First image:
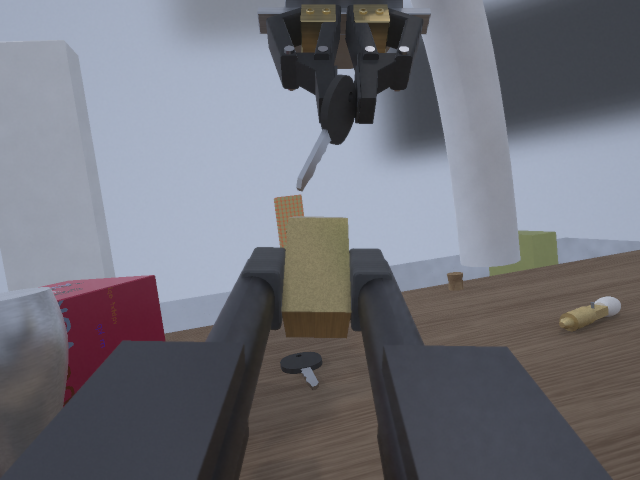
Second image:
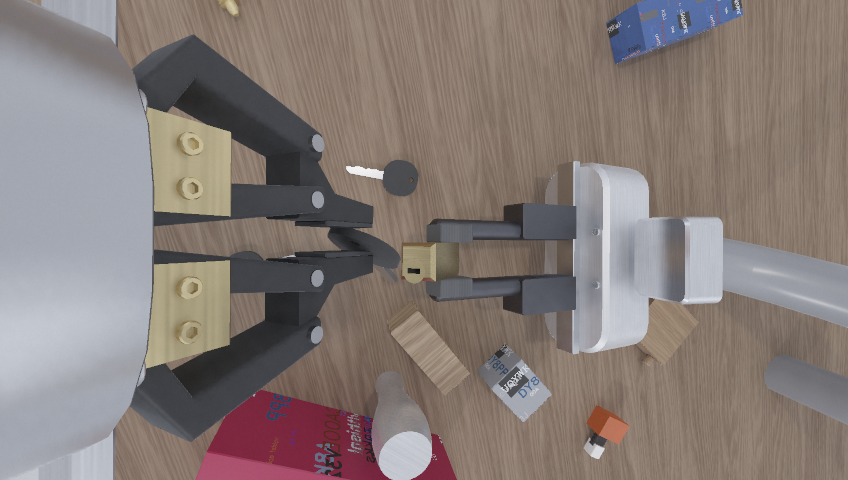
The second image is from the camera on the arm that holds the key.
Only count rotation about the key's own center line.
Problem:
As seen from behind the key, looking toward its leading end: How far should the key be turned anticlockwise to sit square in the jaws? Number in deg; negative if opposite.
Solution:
16.7
